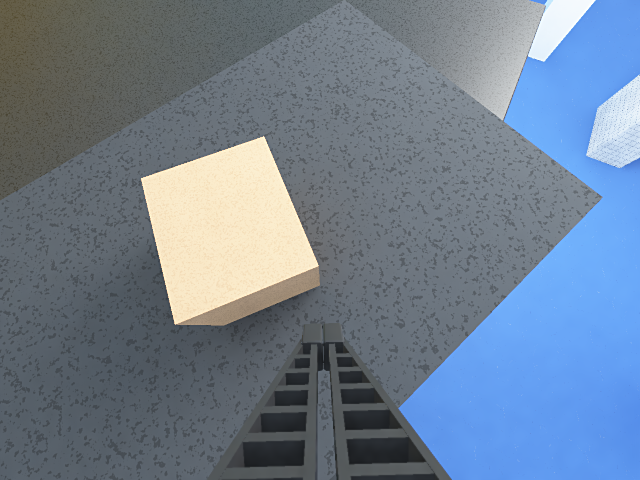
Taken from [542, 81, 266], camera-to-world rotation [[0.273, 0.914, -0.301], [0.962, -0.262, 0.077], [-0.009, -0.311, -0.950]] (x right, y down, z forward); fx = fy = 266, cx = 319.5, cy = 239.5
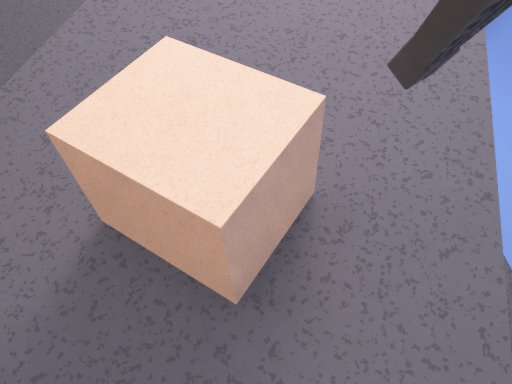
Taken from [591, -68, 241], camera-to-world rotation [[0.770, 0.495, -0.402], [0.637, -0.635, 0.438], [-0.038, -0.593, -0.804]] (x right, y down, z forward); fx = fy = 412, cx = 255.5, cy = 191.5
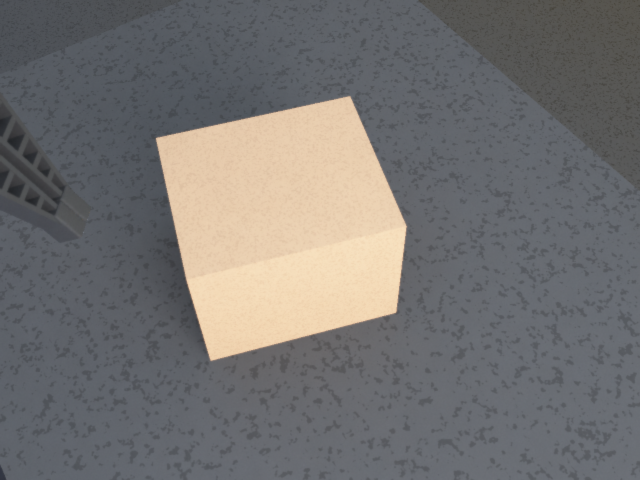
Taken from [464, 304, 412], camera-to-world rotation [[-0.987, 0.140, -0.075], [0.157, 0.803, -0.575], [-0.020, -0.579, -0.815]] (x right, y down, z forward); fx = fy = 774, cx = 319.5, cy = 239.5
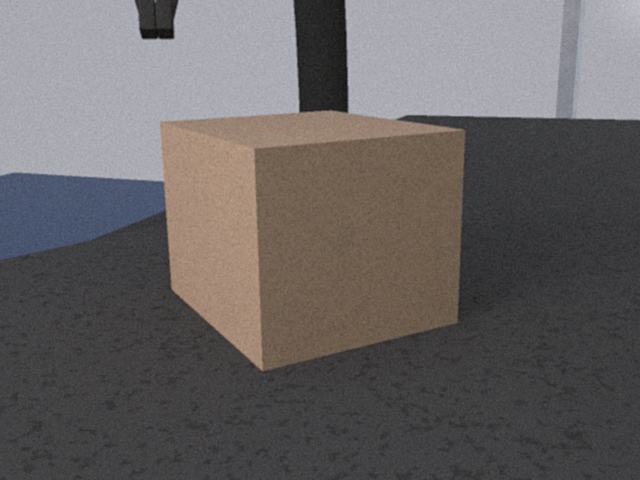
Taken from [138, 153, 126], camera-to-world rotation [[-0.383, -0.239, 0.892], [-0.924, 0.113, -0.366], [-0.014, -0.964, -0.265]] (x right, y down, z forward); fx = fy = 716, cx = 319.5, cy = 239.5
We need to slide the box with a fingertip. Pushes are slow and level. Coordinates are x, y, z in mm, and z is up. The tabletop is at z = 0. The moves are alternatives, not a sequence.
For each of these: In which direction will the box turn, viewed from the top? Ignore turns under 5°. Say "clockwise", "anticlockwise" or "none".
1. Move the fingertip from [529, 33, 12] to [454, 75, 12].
anticlockwise
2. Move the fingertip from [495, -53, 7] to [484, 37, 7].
anticlockwise
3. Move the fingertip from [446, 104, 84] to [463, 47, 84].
clockwise
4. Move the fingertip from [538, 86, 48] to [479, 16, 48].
clockwise
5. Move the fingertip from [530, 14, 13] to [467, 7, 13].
clockwise
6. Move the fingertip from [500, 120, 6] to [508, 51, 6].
clockwise
